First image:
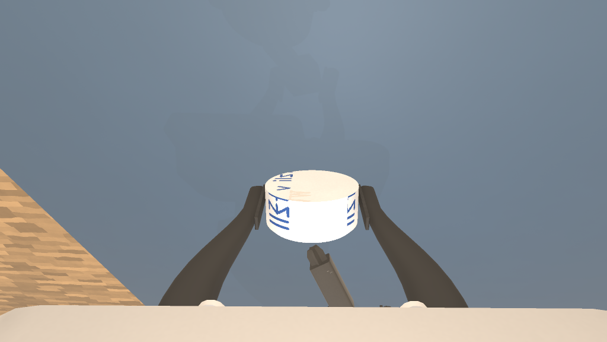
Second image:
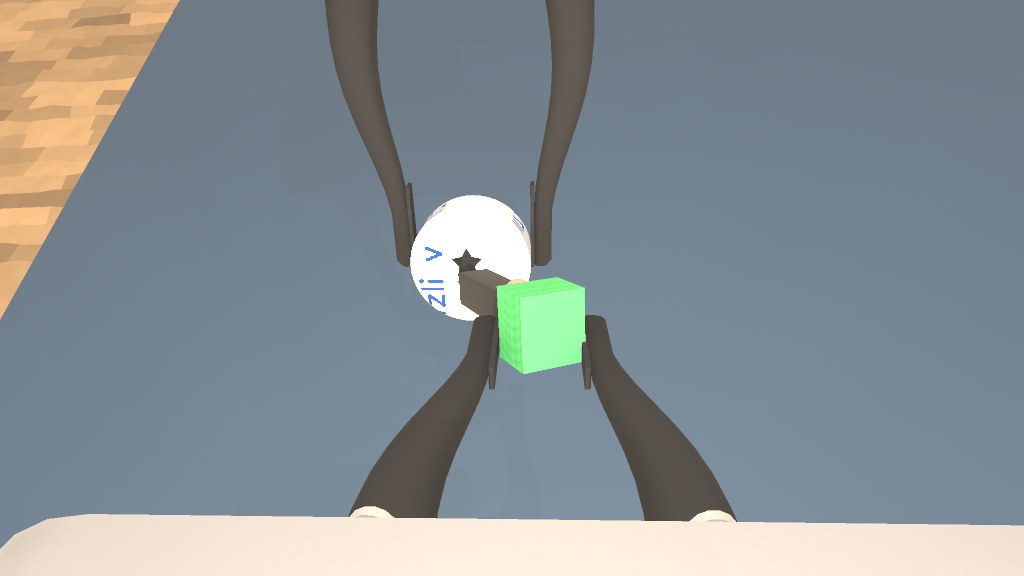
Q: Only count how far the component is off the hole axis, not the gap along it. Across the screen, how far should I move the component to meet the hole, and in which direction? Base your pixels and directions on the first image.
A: 1.1 mm to the left
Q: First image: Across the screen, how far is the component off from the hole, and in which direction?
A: 1.1 mm to the right
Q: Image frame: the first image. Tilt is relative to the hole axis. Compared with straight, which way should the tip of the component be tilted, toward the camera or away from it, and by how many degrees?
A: Toward the camera, 8°
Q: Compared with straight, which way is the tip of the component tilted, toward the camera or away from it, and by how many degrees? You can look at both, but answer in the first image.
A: Away from the camera, 8°
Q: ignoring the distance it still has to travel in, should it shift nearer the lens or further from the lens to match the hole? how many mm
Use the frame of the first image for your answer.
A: nearer the lens, 1.6 mm
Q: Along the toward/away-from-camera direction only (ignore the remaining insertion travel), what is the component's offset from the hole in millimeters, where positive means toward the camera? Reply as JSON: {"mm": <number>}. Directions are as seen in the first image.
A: {"mm": -1.6}
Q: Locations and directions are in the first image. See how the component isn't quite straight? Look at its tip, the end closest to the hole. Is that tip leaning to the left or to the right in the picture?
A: Left
